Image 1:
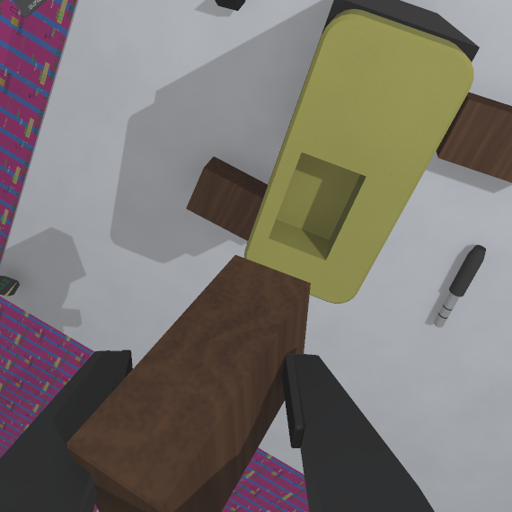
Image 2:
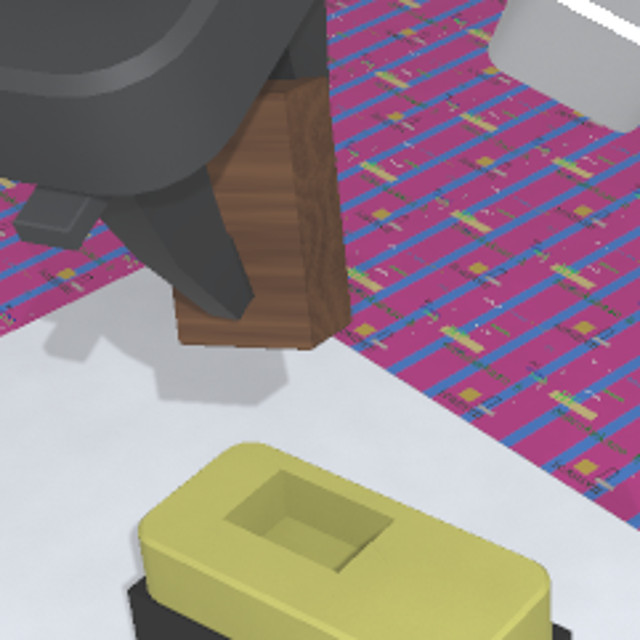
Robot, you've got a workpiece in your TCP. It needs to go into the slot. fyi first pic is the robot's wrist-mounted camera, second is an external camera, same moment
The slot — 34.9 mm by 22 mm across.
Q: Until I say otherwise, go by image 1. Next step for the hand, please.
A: Swing the workpiece's back end 15° right and 11° to the near side, pivoting on its tip. Turn it 14° clockwise, as seen from its back end. Shift the workpiece 3.9 mm right and 8.6 mm to the near side. Then slide it straight in.
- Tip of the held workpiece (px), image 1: (271, 313)
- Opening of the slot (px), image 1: (314, 209)
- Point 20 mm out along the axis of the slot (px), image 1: (307, 238)
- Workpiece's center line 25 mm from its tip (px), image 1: (220, 386)
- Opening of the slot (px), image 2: (308, 519)
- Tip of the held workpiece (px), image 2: (266, 334)
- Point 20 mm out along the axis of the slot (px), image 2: (300, 452)
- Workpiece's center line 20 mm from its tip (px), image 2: (256, 248)
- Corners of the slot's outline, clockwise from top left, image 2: (221, 518), (280, 468), (395, 519), (337, 573)
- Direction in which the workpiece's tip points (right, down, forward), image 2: [0.09, 0.96, 0.28]
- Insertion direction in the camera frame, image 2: [0.06, 0.82, 0.57]
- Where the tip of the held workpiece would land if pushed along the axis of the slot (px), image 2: (286, 499)
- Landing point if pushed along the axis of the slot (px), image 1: (297, 227)
